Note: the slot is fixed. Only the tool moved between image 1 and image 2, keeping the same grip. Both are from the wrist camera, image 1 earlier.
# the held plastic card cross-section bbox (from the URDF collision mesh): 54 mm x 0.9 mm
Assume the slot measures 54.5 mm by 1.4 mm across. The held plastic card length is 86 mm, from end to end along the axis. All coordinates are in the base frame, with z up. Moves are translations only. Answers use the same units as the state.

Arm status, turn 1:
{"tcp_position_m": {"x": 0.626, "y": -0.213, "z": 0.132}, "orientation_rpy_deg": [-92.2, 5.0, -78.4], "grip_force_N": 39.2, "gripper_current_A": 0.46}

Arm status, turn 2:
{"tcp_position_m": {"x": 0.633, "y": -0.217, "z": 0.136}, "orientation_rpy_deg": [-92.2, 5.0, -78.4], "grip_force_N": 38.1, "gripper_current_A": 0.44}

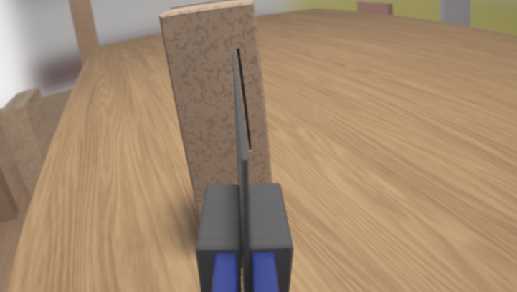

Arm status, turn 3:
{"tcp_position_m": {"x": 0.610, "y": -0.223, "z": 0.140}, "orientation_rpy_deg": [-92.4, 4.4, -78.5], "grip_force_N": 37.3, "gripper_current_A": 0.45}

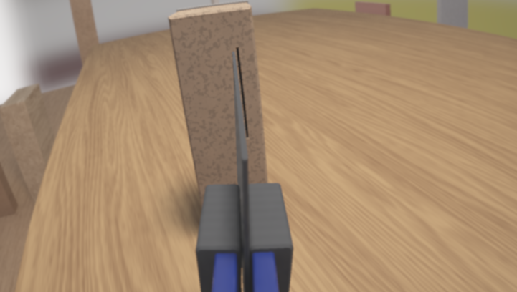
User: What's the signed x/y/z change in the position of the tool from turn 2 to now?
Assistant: {"x": -0.023, "y": -0.006, "z": 0.004}
